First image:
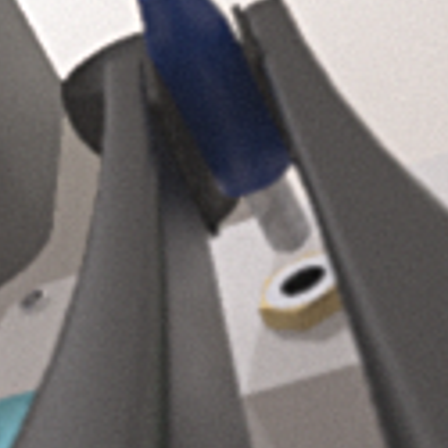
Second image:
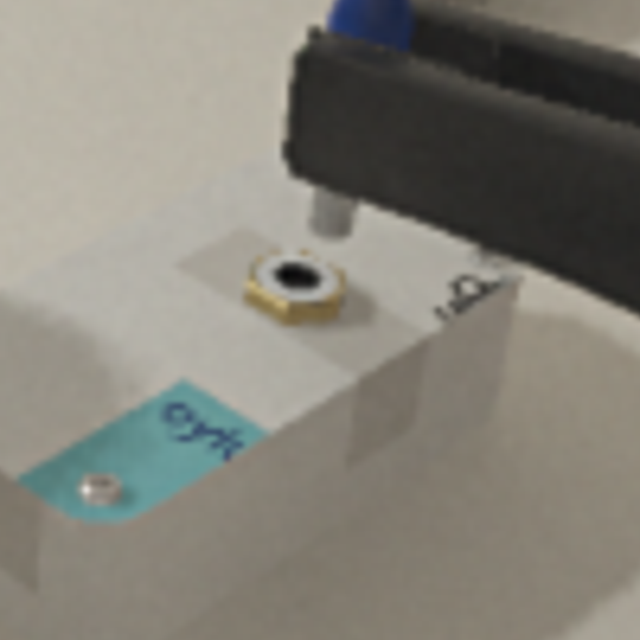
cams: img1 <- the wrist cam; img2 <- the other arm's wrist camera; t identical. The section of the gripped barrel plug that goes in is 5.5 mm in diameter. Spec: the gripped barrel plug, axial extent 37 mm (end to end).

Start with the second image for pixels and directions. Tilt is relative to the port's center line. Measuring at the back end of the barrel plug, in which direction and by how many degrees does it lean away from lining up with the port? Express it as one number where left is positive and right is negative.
-3°
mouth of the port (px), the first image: (302, 281)
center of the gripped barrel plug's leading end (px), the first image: (293, 242)
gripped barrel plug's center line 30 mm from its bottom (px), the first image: (188, 35)
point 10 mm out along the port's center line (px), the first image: (269, 216)
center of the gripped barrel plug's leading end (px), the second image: (328, 232)
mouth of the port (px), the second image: (297, 277)
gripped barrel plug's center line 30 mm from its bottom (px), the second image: (370, 19)
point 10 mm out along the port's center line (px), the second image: (305, 209)
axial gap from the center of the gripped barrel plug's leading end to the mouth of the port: 7 mm
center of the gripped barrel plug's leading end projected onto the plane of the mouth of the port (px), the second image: (323, 279)
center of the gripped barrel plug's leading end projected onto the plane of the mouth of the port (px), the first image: (317, 287)
